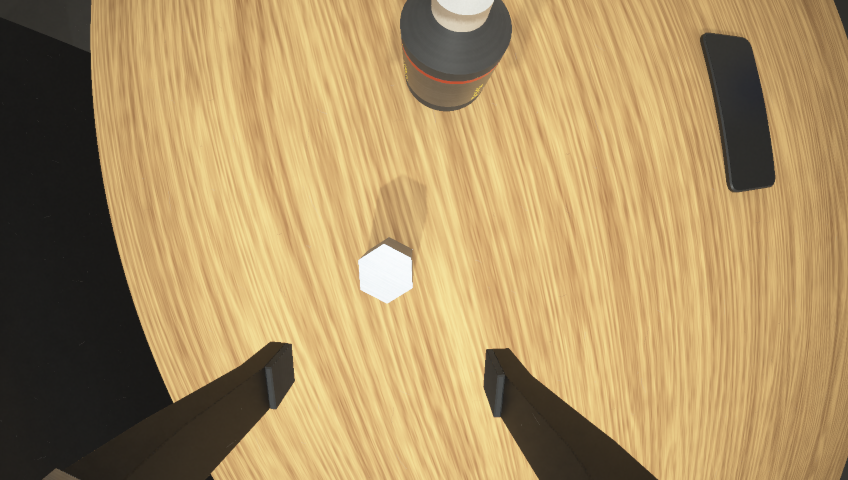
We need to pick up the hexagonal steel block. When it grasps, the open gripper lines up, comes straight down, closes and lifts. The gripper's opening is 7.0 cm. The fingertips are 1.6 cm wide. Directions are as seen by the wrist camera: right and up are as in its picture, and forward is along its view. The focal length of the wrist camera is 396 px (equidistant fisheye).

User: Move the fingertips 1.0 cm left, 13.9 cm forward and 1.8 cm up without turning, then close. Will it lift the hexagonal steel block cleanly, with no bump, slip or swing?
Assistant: Yes.

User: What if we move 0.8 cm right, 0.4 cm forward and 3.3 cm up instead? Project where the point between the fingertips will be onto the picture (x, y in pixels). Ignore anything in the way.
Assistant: (409, 275)

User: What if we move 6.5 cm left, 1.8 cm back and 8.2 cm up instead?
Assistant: (198, 136)
